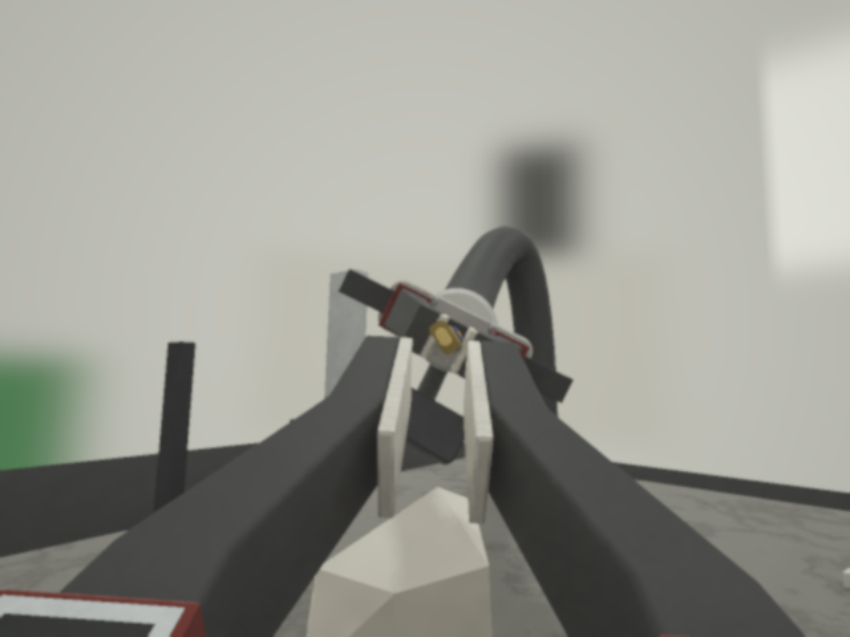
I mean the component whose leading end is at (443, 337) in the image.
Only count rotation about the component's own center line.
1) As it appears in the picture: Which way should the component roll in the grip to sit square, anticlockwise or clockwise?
Anticlockwise
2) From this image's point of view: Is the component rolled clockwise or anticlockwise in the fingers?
Clockwise
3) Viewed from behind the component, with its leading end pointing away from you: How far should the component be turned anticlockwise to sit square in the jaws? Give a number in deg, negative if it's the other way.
-31
